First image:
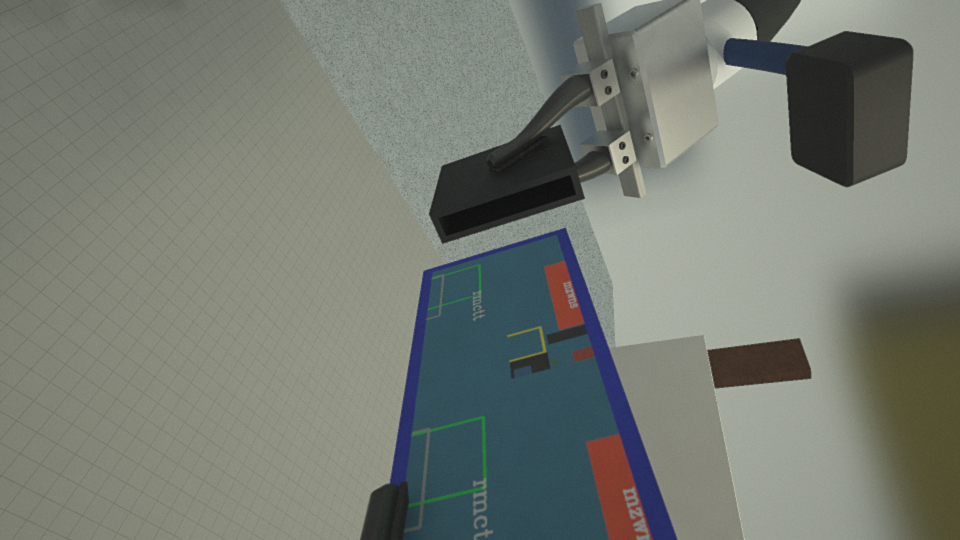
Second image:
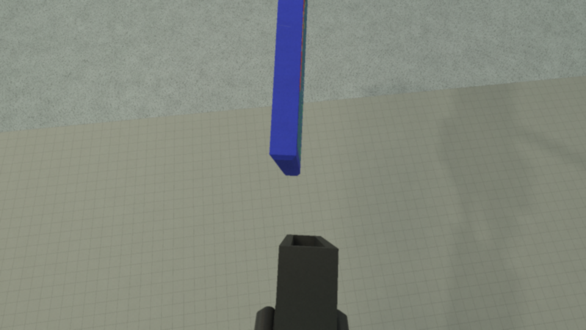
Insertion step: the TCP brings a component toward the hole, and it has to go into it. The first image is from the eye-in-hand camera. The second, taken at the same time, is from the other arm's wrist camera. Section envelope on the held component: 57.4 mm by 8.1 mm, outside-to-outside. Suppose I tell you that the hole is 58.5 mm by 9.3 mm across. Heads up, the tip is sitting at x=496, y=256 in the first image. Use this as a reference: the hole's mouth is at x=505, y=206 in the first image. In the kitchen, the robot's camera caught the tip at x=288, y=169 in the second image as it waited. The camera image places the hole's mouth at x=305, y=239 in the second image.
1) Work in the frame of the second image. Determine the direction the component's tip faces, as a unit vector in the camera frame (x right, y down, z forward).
[-0.05, 0.99, -0.13]

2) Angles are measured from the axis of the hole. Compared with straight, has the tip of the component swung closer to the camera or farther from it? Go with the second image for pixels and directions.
farther

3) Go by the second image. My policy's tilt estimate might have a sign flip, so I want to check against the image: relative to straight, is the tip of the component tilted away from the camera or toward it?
The tip is tilted away from the camera.

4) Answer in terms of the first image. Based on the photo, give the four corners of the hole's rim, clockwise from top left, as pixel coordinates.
x=437, y=218, x=570, y=174, x=576, y=194, x=445, y=236

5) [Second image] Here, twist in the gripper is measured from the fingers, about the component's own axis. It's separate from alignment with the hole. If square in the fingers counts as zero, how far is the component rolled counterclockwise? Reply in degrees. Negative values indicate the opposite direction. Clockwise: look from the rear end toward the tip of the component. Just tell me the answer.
19

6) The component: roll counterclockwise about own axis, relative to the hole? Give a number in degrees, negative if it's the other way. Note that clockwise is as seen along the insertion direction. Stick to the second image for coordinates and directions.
-2

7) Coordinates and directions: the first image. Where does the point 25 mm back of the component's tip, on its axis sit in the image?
x=499, y=291

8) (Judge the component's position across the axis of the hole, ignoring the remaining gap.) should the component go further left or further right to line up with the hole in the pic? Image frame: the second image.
further right

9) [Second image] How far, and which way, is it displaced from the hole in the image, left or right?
7.7 mm left

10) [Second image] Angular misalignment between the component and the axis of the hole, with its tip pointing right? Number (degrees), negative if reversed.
0

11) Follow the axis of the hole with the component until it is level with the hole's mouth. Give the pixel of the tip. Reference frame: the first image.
x=496, y=227

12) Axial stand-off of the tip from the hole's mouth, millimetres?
25.8 mm

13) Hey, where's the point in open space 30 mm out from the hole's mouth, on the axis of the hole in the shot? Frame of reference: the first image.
x=506, y=239

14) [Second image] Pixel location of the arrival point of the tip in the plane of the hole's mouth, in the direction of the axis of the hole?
x=284, y=237

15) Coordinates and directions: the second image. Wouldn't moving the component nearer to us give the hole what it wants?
Yes

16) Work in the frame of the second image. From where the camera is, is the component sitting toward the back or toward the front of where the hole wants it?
back

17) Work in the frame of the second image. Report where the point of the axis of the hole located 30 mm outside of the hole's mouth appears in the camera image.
x=309, y=156

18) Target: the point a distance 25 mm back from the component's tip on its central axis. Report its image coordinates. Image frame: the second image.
x=291, y=107
